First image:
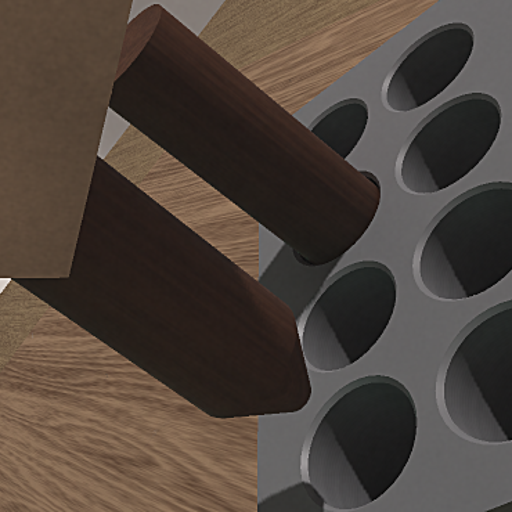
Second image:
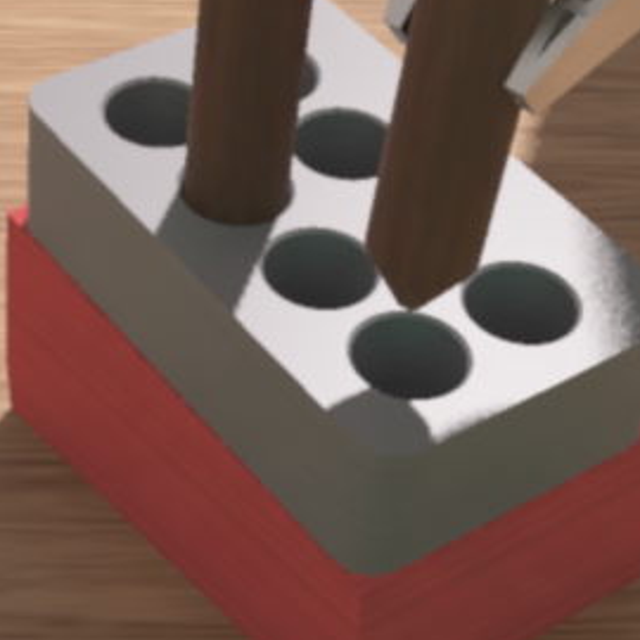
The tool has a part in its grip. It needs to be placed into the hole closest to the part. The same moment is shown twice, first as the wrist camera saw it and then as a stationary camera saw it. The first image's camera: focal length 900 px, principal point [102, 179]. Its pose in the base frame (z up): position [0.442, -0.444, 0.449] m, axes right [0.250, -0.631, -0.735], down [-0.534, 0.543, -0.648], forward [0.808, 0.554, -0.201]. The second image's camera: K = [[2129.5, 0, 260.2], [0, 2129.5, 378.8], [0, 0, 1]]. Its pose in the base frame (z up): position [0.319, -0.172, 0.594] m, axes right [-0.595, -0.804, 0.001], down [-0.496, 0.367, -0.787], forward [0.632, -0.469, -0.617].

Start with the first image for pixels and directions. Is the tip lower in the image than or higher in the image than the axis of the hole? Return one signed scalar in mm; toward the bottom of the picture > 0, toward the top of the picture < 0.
-0.6

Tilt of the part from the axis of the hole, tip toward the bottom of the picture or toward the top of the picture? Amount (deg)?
down, 1°

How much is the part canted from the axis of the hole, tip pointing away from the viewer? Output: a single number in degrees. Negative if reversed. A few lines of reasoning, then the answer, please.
Tip at [297, 396]
30 mm back along its center line: [156, 291]
If it were straight, that would be at [150, 293]
The difference has a component of 3.3 px toward the viewer
At about 3.07 px/mm, that's 3.3 / 3.07 = 1.1 mm
Its back end leans asin(1.1 / 30) = 2° that way, so its tip points away from the viewer
So: 2

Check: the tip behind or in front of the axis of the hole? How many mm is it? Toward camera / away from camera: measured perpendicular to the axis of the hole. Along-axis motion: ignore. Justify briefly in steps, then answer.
The first image: tip at [297, 396], hole at [355, 441]
The second image: tip at [410, 300], hole at [409, 354]
Let g be the gap along the axis, d the offset away from the first image's camera, and s the offset downward in the first image
s ≈ -0.6 mm
In the first image it looks 10.4 mm out along the axis: 0.76 g + 0.65 d = 10.4
In the second image it looks -1.8 mm across the axis (right is positive): -1.0 d - 0.05 s = -1.8
Solving: g = 12.1 mm, d = 1.8 mm
So: behind, 1.8 mm

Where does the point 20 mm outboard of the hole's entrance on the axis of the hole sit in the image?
[264, 377]

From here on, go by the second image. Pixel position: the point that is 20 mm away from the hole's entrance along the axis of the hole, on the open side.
[426, 270]

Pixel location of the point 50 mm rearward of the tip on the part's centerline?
[467, 64]

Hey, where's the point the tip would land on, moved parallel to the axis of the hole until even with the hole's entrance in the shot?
[400, 350]

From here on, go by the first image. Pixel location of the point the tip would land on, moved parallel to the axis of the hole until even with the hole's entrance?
[351, 433]
